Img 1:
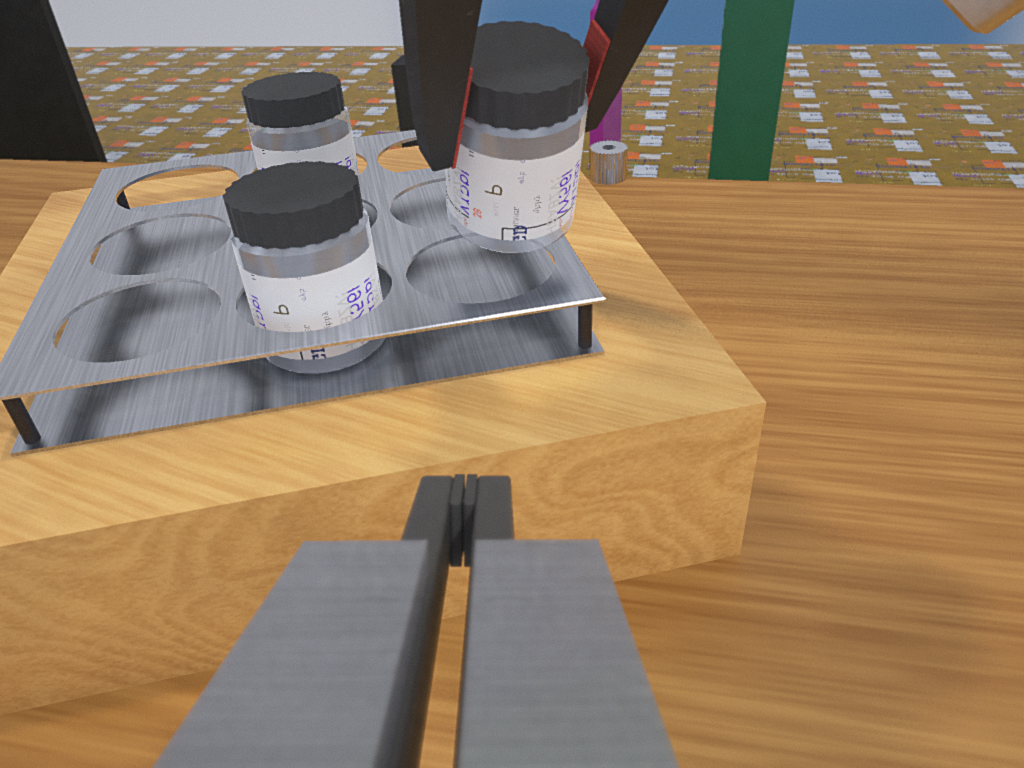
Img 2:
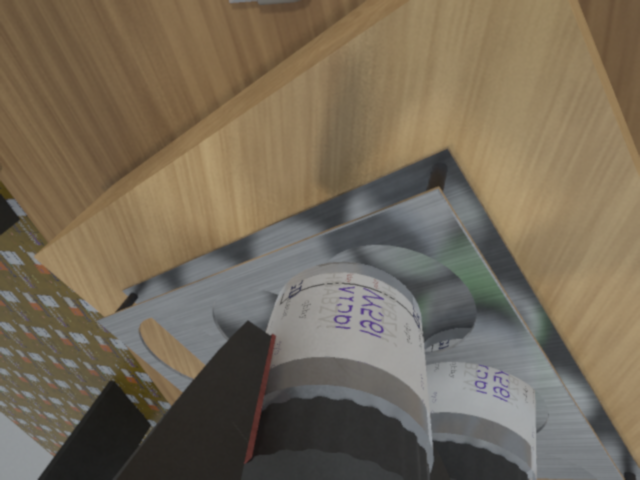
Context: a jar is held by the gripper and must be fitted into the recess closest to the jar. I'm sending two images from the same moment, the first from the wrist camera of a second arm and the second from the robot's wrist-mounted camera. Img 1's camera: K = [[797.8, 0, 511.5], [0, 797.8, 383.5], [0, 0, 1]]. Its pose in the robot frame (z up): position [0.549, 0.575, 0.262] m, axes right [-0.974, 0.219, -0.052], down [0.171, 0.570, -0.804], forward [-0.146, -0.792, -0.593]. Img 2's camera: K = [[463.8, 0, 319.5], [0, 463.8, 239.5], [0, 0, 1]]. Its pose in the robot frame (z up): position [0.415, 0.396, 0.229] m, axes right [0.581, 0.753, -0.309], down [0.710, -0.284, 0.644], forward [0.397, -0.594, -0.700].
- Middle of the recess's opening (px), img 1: [480, 264]
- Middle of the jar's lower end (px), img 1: [510, 214]
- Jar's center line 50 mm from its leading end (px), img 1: [516, 89]
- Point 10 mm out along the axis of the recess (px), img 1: [478, 240]
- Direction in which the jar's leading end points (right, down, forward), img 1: [-0.04, 0.64, 0.77]
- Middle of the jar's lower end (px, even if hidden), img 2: [347, 318]
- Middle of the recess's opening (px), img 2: [392, 305]
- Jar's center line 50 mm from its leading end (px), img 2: [330, 464]
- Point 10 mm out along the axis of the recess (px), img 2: [386, 327]
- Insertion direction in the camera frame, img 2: [0.31, -0.64, 0.70]
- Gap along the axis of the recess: 16 mm
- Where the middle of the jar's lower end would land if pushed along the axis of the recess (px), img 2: [359, 282]
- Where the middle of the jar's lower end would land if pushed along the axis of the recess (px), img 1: [512, 253]
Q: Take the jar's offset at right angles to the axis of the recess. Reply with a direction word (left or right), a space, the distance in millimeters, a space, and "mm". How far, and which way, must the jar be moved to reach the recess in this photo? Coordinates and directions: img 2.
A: right 13 mm
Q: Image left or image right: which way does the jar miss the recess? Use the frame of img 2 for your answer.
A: Image left
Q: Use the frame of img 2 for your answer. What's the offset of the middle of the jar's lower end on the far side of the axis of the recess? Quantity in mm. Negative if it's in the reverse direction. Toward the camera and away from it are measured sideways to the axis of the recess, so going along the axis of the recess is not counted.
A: -6
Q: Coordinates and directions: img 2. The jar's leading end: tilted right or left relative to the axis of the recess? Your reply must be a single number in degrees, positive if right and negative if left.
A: -9
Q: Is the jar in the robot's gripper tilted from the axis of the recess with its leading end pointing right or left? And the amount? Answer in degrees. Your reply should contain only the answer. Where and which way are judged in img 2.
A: Left, 9 deg
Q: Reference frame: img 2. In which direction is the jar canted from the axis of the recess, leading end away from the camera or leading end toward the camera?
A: Away
